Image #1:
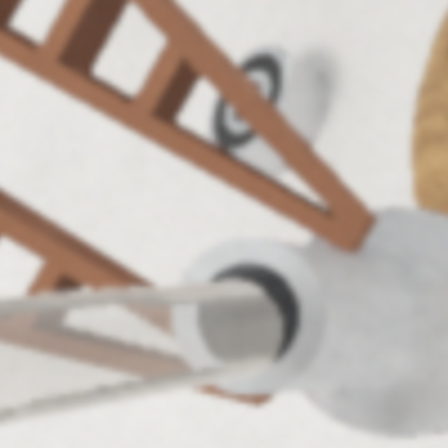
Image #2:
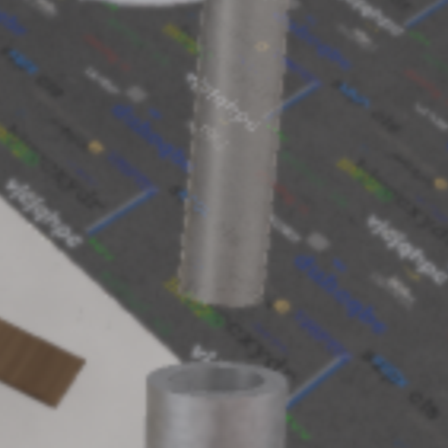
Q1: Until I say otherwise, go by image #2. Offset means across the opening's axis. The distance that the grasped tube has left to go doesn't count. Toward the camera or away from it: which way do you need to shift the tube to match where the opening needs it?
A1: Toward
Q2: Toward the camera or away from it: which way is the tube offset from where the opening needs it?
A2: Away
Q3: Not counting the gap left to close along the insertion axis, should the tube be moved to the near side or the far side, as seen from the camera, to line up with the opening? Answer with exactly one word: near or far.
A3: near
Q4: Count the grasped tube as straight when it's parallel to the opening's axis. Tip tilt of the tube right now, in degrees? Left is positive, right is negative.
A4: +5°
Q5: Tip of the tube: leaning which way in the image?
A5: Left
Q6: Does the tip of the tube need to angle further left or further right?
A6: Further right
